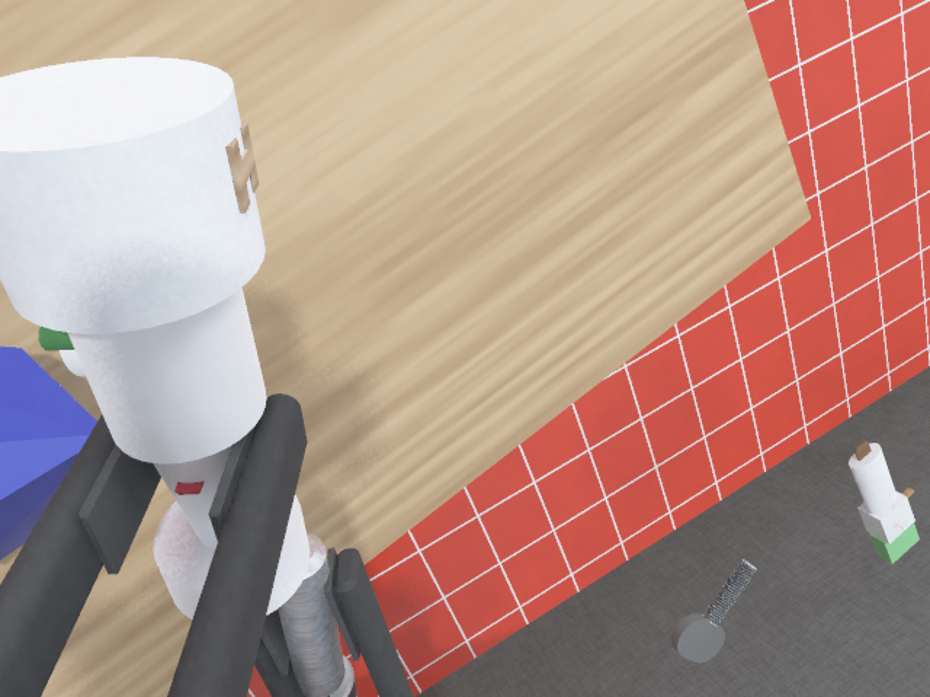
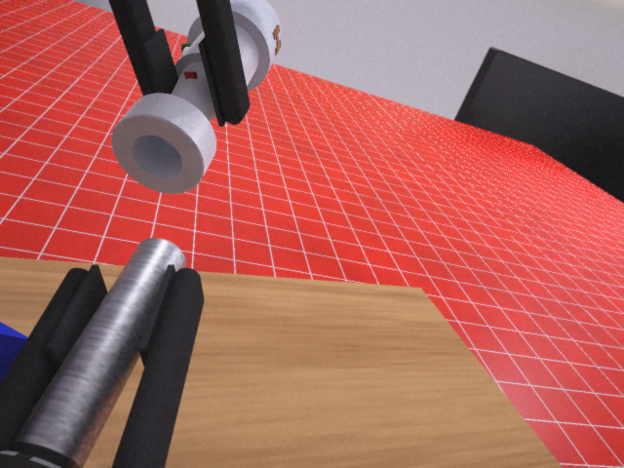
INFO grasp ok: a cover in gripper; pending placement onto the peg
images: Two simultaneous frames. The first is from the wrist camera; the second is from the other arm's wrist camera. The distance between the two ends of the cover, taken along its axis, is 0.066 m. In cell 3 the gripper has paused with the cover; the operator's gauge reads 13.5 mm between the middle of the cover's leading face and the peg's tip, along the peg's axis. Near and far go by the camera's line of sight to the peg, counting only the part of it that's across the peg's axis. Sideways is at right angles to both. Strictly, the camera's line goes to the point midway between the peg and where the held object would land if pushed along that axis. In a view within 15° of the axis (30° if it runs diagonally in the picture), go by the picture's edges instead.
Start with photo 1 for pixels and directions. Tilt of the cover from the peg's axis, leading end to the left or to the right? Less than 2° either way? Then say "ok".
ok
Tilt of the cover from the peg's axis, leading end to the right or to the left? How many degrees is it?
right, 1°
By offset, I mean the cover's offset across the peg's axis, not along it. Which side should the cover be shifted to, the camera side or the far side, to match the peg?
The far side, 10.4 mm.
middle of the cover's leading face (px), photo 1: (241, 564)
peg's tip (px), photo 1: (295, 550)
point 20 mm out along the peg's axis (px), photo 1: (278, 467)
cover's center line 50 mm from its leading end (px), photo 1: (142, 261)
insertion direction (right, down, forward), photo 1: [-0.01, 0.80, 0.60]
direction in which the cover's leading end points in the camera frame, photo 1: [0.01, 0.79, 0.61]
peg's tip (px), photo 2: (165, 250)
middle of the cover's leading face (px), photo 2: (157, 157)
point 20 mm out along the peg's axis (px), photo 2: (201, 189)
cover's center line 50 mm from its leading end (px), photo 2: (228, 53)
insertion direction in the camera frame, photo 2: [-0.20, 0.68, -0.71]
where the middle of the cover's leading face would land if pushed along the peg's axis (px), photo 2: (126, 199)
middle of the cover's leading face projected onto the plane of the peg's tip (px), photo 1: (256, 618)
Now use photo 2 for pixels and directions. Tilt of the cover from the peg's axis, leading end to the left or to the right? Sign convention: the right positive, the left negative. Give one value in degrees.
+1
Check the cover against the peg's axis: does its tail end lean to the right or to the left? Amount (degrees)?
left, 1°
